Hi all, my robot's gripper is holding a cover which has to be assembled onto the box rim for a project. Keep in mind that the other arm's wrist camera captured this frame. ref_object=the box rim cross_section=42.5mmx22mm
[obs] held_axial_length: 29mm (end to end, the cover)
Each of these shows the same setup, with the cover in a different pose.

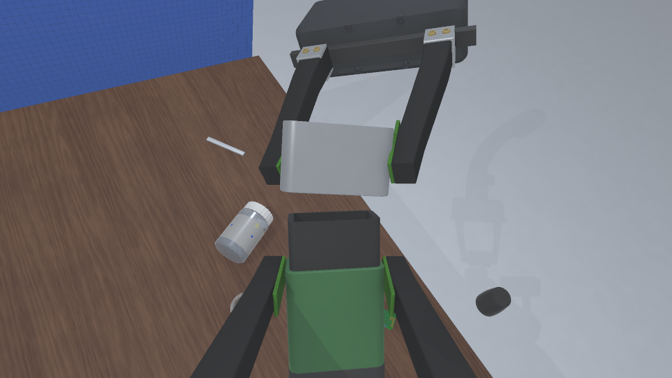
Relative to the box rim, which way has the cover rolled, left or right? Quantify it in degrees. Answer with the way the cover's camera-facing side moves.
2.6° right
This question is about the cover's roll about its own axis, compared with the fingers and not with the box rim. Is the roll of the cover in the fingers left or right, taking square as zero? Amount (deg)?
28.3° right
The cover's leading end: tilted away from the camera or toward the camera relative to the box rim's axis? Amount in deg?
0.5° toward
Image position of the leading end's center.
(332, 190)
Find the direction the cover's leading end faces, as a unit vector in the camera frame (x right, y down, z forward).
[-0.07, 0.99, 0.13]

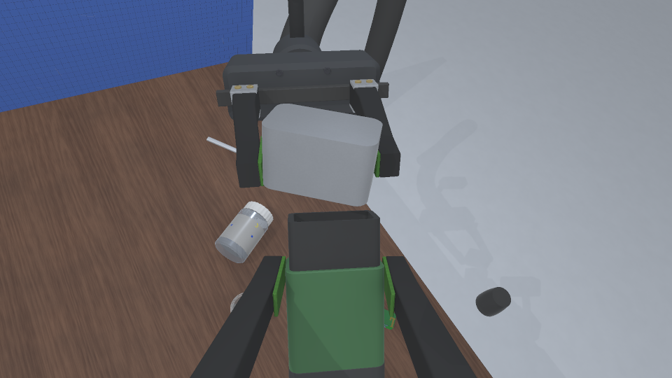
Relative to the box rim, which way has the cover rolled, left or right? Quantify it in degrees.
16.9° left
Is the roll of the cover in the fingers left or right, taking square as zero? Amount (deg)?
19.3° left
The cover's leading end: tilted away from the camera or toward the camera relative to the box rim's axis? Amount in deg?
27.7° away
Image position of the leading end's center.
(319, 181)
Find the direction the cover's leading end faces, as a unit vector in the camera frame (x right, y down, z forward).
[-0.10, 0.81, 0.57]

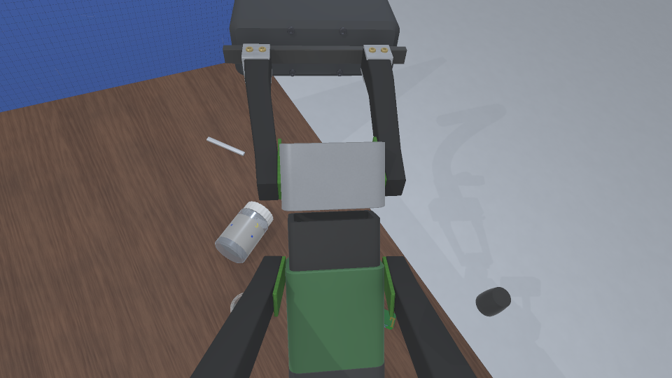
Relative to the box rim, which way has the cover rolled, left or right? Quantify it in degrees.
0.0°
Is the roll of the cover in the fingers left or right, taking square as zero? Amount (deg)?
0.0°
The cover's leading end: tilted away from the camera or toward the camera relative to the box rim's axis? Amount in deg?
0.0°
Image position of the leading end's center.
(332, 204)
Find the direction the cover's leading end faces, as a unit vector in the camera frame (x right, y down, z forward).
[0.02, 0.99, 0.13]

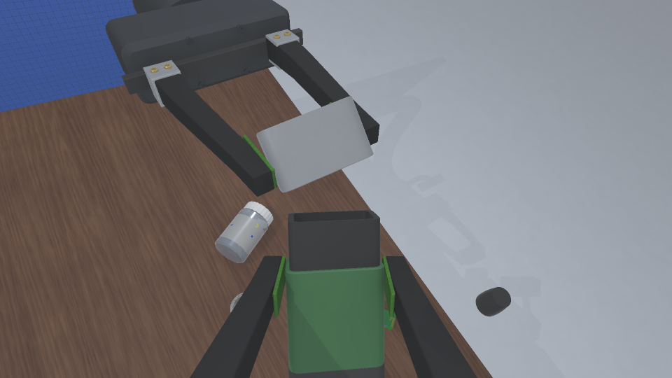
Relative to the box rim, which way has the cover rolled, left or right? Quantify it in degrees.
7.1° right
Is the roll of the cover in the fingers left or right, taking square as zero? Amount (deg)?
13.8° left
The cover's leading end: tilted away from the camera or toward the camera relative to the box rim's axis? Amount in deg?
1.9° away
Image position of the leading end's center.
(325, 172)
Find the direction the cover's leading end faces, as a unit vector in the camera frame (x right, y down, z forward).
[0.37, 0.91, 0.16]

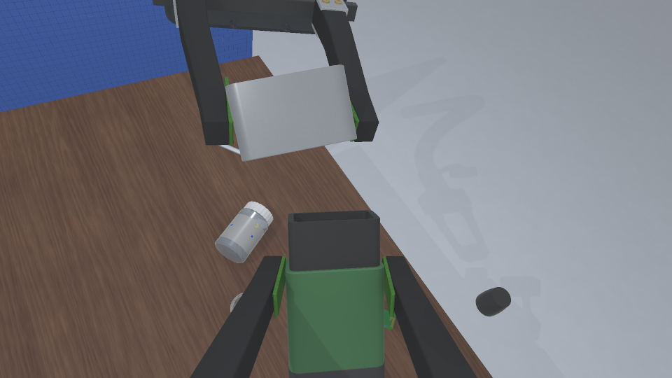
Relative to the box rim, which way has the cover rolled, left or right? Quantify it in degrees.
0.1° left
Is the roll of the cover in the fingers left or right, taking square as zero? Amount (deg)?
11.9° left
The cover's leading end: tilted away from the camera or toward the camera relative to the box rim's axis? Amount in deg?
0.0°
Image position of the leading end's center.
(300, 149)
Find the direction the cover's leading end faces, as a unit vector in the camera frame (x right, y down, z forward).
[0.19, 0.97, 0.14]
